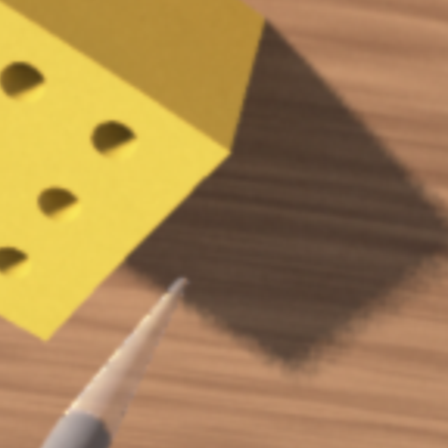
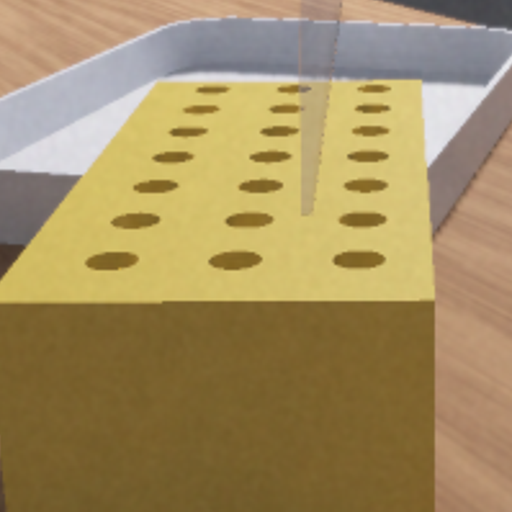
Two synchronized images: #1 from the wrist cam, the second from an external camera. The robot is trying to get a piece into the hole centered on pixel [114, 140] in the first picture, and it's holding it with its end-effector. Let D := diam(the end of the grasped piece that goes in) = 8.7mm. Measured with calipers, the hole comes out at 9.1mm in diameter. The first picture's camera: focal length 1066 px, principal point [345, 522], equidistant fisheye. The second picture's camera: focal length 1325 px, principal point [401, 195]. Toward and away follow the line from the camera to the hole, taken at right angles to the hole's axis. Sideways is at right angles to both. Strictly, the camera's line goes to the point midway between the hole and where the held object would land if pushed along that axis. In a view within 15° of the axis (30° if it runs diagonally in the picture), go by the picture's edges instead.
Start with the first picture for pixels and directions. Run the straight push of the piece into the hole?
Not yet. Tilt the piece's back end 11.8° right and 9.3° farther from the camera, pivoting on its tip. Shift the piece 20.6 mm left and 15.0 mm closer to the camera. Then slide it straight in.
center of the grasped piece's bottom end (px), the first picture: [183, 281]
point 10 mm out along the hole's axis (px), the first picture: [102, 171]
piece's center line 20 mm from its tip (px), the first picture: [146, 336]
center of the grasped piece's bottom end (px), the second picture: [306, 214]
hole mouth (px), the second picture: [359, 259]
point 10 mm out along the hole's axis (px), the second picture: [358, 203]
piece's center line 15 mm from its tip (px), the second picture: [313, 112]
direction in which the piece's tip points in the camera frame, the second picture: [-0.07, 1.00, 0.06]
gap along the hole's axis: 16.4 mm
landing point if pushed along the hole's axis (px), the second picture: [309, 317]
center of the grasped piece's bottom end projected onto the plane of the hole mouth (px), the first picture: [197, 226]
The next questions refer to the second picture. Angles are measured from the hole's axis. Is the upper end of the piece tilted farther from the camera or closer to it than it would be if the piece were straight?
farther
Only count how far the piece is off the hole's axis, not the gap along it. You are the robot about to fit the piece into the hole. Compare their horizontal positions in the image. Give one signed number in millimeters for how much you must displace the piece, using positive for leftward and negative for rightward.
-8.1 mm
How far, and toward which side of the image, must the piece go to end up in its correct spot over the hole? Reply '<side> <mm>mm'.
right 8.1mm
